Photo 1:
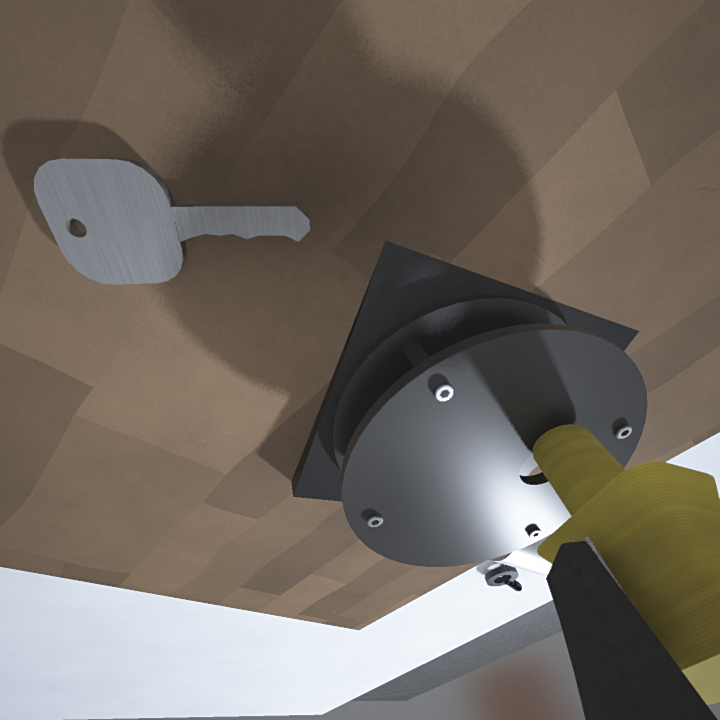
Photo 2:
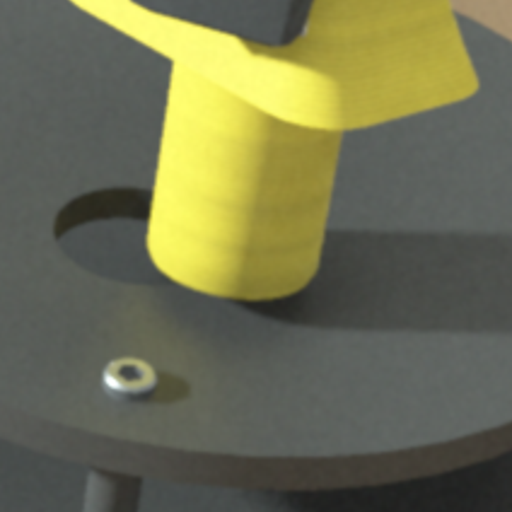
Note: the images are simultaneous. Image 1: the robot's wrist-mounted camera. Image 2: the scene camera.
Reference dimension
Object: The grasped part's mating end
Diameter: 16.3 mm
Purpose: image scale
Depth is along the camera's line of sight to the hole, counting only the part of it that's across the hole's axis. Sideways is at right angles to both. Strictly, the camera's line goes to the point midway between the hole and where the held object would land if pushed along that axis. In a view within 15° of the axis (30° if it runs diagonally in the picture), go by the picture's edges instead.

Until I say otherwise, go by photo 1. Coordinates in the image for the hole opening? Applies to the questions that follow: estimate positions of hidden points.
(545, 465)
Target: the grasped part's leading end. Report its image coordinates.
(560, 444)
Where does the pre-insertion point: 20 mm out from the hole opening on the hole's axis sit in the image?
(597, 524)
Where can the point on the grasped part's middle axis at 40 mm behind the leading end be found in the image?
(684, 604)
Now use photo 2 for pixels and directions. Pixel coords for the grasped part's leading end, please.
(231, 259)
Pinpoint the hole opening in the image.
(138, 235)
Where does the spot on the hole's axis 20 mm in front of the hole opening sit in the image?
(163, 58)
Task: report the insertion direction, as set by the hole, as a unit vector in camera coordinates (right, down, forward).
[-0.11, 0.80, 0.59]
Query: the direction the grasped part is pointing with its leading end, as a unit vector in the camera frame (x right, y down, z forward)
[-0.13, 0.86, 0.49]
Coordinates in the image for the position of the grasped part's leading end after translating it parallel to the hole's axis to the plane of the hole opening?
(228, 274)
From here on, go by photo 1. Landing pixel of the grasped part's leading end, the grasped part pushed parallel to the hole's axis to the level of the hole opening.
(555, 440)
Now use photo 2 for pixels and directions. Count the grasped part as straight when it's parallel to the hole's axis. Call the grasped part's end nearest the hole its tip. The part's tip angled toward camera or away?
toward
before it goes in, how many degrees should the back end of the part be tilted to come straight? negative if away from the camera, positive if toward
+7°
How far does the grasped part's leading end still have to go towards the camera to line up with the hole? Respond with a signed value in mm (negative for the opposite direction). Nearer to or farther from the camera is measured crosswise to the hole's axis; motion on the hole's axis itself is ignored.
-4.3
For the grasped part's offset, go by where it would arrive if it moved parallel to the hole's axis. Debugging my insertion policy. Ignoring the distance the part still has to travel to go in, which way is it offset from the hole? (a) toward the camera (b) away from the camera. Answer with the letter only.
a
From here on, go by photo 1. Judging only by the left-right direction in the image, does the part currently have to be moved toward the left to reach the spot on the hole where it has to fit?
Yes
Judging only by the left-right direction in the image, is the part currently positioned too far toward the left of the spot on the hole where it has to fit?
No
